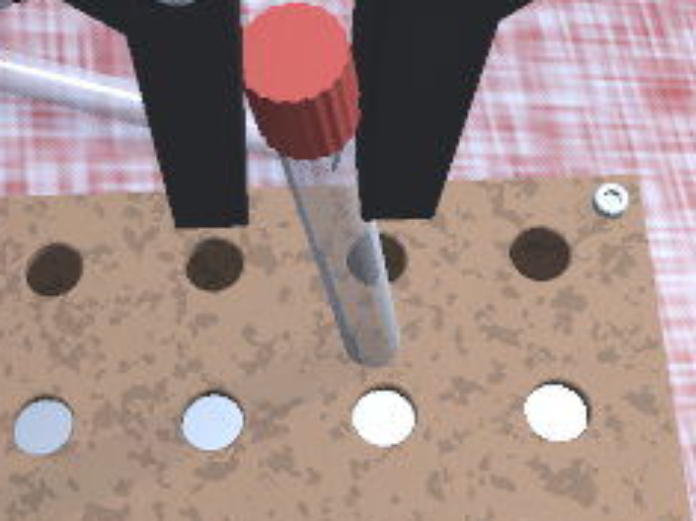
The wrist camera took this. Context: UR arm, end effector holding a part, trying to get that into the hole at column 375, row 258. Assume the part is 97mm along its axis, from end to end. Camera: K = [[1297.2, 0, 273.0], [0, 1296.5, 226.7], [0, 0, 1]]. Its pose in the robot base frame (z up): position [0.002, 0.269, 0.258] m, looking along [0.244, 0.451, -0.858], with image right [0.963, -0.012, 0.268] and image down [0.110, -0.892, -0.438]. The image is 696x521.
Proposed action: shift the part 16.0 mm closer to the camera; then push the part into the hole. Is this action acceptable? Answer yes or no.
No. That move goes the wrong way. Swing the part's tail end 5.6° right and 4.3° farther from the camera, pivoting on its tip. Move the part 16.0 mm farther from the camera. Then guide it straight in.

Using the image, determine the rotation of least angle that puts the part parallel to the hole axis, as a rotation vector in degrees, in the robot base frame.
[-4, 6, -1]

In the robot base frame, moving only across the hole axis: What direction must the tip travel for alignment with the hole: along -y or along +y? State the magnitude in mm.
16.0 mm +y

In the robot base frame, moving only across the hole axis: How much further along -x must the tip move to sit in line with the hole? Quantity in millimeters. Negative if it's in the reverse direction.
-1.2

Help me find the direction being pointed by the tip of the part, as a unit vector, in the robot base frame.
[0.41, 0.07, -0.91]
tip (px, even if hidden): (372, 342)
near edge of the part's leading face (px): (371, 366)
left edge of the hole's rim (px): (346, 257)
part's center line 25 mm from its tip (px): (358, 292)
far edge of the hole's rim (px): (376, 232)
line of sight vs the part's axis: 18.3°
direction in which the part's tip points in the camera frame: [0.15, 0.39, 0.91]
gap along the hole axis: 0.7 mm
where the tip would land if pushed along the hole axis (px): (372, 343)
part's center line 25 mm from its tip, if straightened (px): (375, 281)
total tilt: 7.1°
